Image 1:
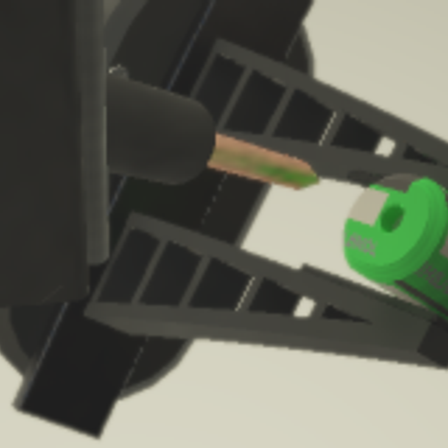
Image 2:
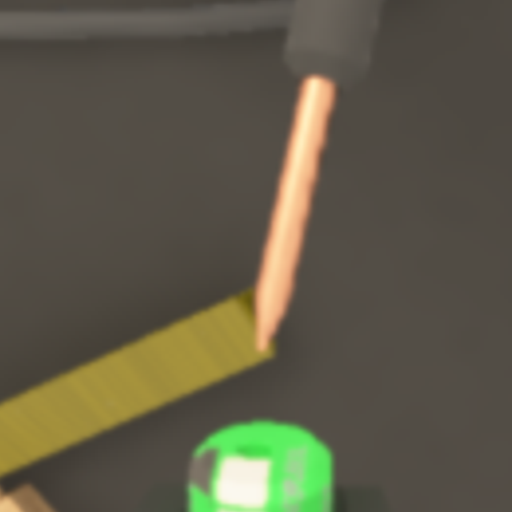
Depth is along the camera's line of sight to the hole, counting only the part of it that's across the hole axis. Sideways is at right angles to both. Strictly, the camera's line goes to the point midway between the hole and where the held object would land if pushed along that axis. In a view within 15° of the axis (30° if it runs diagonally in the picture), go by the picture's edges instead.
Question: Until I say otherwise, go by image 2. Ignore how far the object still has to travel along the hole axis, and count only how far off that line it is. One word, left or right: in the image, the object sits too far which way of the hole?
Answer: right
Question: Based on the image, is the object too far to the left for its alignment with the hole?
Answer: No
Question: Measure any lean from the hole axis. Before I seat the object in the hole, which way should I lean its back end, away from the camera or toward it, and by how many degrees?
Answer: Toward the camera, by 27 degrees.
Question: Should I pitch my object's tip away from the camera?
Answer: Yes.
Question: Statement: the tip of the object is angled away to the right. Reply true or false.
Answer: false
